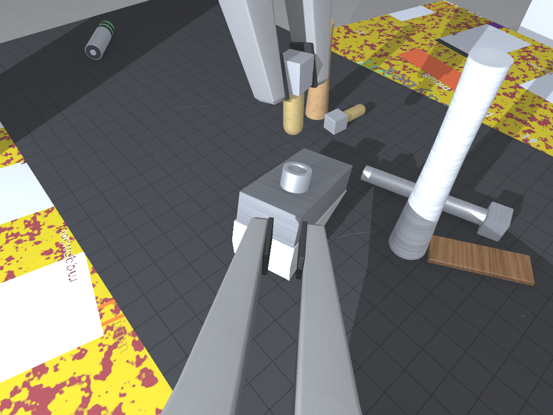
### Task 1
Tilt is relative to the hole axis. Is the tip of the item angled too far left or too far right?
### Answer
Too far right
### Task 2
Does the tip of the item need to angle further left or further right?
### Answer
Further left
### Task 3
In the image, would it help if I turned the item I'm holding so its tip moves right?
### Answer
No
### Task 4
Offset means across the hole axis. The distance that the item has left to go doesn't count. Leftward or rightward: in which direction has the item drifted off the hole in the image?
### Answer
Leftward
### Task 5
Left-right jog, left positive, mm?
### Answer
-5.3 mm
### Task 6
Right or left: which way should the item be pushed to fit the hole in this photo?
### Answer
It should be pushed to the right.
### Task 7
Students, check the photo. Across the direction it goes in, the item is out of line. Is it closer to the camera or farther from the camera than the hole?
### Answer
Closer
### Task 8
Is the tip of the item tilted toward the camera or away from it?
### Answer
away
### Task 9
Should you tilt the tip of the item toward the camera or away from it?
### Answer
toward
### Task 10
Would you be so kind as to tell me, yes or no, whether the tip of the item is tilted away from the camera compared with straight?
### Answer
Yes
